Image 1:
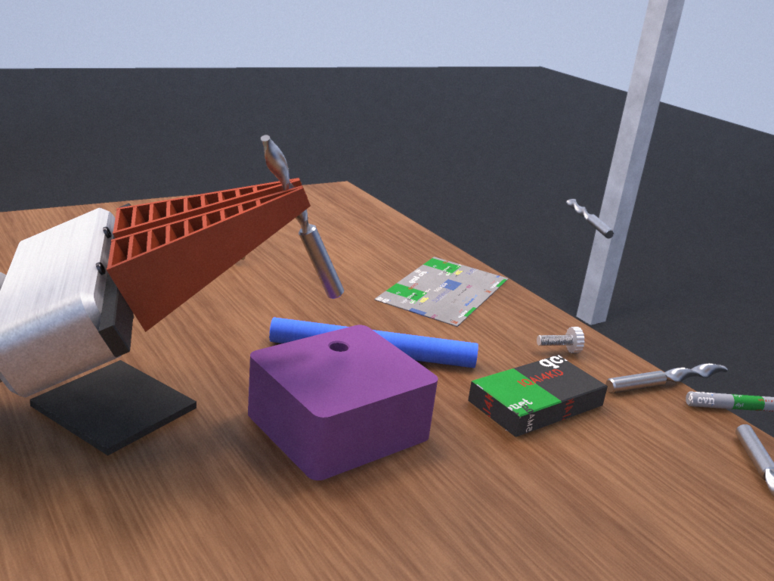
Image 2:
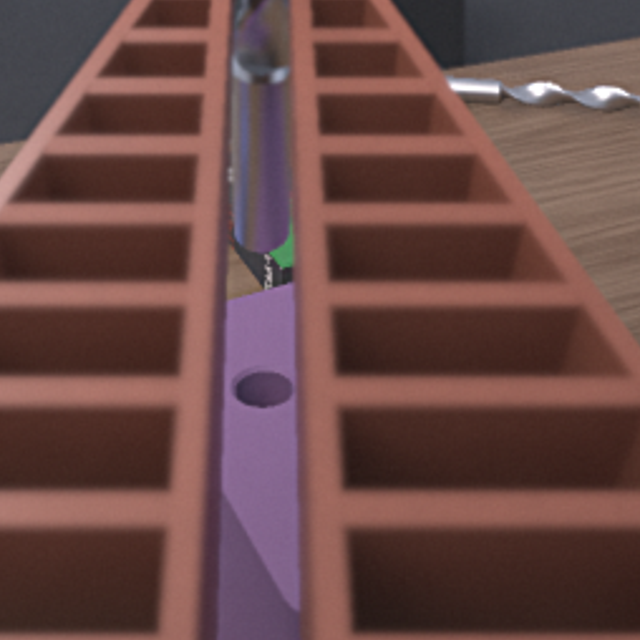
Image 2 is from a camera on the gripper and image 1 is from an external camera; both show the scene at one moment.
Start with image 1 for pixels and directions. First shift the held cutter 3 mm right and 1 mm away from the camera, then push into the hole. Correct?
Not yet. Tilt the held cutter's top 25° right and 8° away from the camera, pivoting on its leading end. Then make that move, and push it straight in.
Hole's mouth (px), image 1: [339, 346]
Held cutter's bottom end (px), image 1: [336, 294]
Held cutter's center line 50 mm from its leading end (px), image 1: [291, 196]
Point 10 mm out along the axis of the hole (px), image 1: [340, 326]
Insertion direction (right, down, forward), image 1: [-0.10, 0.90, 0.42]
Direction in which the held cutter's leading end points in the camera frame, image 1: [0.33, 0.79, 0.51]
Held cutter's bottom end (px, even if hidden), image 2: [262, 231]
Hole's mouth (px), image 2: [264, 385]
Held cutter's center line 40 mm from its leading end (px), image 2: [261, 21]
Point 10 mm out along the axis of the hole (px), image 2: [261, 323]
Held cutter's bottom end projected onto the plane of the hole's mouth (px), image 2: [268, 400]
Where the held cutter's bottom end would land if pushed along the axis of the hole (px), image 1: [331, 347]

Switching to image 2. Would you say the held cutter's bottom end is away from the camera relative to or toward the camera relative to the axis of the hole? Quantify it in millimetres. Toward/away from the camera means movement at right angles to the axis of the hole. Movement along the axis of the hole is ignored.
Toward, 3 mm

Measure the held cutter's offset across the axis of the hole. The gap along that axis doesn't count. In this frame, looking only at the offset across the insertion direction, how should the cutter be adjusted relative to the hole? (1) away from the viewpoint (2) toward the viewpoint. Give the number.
1
